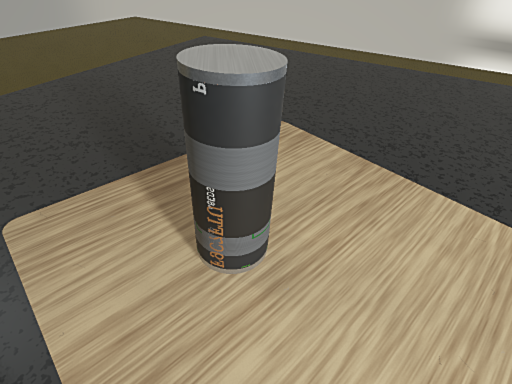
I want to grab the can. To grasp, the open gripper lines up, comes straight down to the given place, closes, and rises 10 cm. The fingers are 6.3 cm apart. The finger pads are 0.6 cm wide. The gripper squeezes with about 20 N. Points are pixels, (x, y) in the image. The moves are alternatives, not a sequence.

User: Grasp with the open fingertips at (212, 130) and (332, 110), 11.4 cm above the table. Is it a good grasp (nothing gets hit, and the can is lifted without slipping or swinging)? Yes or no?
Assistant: No

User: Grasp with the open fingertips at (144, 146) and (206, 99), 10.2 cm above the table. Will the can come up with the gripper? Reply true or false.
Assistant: false

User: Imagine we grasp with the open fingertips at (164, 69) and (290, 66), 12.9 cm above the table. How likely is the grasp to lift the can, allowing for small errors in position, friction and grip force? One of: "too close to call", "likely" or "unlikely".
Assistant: likely

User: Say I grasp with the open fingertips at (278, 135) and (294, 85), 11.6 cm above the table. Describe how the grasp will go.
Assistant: It slips out as the fingers close.

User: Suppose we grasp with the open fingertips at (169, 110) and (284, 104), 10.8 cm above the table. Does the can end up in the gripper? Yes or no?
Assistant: Yes

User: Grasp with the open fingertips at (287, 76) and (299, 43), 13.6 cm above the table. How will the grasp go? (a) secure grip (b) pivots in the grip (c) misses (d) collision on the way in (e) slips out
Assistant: c

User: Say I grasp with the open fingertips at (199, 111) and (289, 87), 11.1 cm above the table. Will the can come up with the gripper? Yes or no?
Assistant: No

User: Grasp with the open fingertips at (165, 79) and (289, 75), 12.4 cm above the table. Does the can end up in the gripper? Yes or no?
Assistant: Yes

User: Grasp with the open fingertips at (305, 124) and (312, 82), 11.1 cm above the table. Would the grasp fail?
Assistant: Yes.

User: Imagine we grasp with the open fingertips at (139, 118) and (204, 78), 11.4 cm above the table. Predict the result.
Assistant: It slips out as the fingers close.

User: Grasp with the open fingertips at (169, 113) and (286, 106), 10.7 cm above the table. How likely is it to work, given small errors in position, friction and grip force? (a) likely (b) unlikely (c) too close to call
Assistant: a

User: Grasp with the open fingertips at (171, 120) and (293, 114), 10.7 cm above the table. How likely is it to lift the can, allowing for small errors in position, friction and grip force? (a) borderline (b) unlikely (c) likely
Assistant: c
